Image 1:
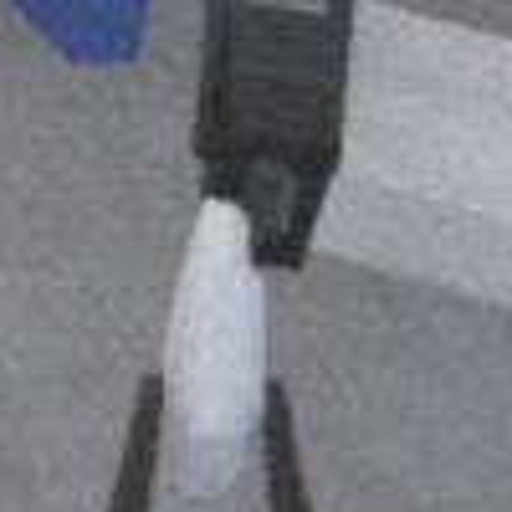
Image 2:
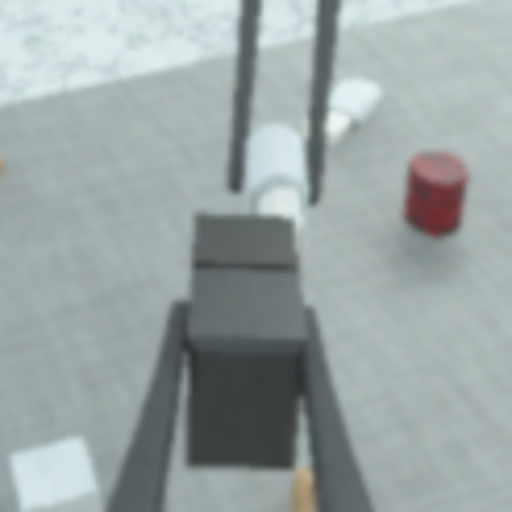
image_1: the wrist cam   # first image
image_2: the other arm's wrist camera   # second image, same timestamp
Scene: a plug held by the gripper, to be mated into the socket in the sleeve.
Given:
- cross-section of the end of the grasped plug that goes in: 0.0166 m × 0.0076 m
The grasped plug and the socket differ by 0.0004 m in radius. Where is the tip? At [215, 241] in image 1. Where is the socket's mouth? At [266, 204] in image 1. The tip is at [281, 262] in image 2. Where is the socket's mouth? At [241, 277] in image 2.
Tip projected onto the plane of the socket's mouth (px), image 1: [217, 205]

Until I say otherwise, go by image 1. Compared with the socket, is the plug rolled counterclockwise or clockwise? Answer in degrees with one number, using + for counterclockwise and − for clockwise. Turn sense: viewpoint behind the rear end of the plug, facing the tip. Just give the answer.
-2.5

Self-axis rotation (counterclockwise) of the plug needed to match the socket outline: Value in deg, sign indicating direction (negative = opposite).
2.5

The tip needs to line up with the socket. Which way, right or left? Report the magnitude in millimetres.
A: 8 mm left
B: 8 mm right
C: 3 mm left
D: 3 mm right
B

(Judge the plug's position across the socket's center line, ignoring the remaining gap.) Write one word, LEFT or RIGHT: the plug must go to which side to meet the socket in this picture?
RIGHT
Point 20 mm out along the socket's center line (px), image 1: [267, 286]
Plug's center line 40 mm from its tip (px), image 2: [274, 170]
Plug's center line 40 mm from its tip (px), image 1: [209, 428]

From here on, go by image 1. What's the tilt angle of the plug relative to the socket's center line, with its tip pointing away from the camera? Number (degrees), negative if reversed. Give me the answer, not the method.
0.0

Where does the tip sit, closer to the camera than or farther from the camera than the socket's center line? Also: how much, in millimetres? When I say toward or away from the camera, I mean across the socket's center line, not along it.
0 mm
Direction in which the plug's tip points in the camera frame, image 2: [-0.03, 0.56, -0.83]
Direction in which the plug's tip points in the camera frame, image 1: [0.06, -0.73, 0.68]
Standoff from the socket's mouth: 9 mm
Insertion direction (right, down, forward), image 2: [-0.03, 0.56, -0.83]
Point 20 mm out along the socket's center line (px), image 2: [240, 225]
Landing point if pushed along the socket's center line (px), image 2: [283, 287]

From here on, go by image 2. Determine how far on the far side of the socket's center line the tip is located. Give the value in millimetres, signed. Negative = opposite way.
3

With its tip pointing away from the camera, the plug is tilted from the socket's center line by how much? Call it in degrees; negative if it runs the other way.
0.0

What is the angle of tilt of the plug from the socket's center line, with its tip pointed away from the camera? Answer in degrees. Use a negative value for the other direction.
0.0
